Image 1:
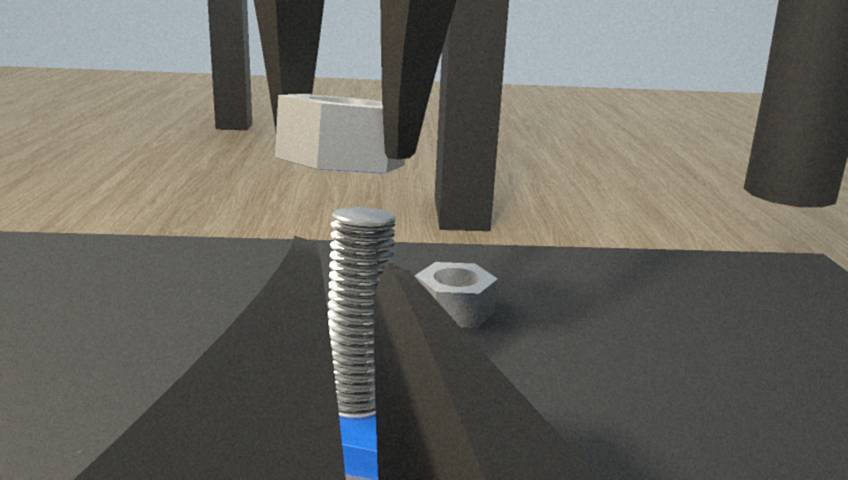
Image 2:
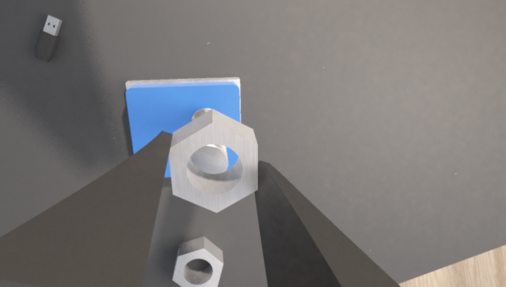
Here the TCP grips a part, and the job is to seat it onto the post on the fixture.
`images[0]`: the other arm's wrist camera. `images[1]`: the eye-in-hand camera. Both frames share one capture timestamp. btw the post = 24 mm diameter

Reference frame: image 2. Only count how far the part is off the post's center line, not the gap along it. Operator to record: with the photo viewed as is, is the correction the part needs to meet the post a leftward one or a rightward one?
Leftward

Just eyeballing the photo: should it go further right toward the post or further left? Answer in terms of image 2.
It should go further left.

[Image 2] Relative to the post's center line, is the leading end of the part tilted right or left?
Right

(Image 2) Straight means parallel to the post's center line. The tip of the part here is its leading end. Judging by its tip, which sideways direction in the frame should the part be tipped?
Left

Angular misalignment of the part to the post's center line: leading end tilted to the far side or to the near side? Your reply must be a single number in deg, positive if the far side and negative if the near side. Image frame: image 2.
-1

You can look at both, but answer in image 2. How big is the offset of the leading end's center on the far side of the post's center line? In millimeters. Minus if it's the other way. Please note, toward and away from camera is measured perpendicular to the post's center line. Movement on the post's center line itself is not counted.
-16

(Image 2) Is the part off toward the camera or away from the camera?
toward the camera

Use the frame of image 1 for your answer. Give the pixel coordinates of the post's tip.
[364, 213]

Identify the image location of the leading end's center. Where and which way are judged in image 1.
[341, 162]

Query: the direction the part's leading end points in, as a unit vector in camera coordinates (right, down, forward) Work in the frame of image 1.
[-0.10, 0.97, 0.24]

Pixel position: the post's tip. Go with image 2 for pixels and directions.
[207, 163]

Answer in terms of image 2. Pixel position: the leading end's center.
[214, 151]

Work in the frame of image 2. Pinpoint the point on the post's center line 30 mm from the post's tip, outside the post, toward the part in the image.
[208, 189]

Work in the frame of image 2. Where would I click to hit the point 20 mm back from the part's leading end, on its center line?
[214, 169]

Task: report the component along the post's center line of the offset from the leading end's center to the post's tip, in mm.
21 mm

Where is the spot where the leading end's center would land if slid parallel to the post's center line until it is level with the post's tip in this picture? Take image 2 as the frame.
[213, 137]

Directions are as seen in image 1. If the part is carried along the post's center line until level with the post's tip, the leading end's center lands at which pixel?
[338, 221]
